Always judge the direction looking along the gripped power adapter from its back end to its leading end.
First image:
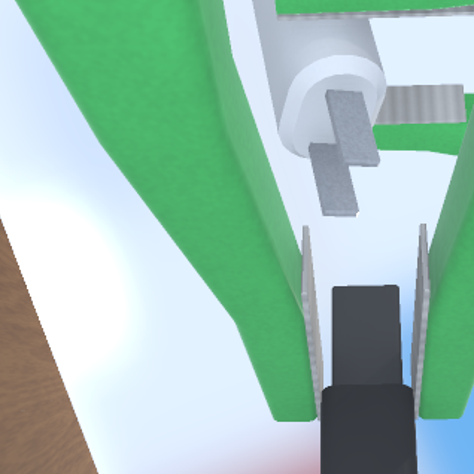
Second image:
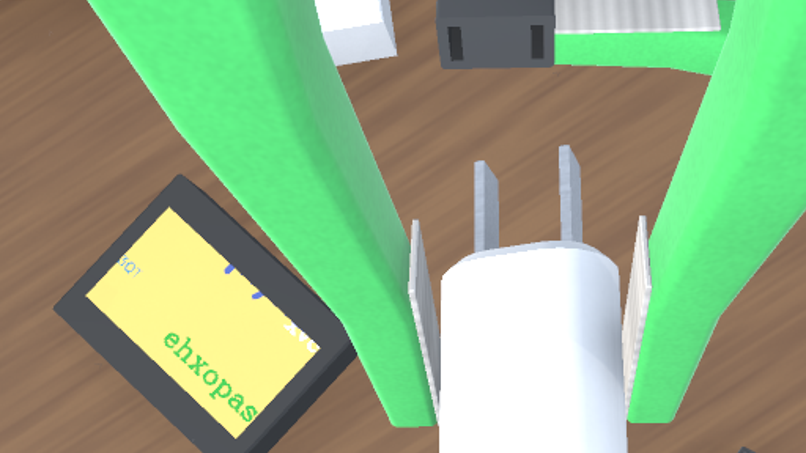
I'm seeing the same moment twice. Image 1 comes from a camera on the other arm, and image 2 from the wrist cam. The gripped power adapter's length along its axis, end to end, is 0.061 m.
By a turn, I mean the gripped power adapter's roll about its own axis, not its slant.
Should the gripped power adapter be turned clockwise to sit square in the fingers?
yes
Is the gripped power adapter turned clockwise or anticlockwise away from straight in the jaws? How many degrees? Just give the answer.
anticlockwise, 17°
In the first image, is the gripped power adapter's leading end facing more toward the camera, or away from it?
toward
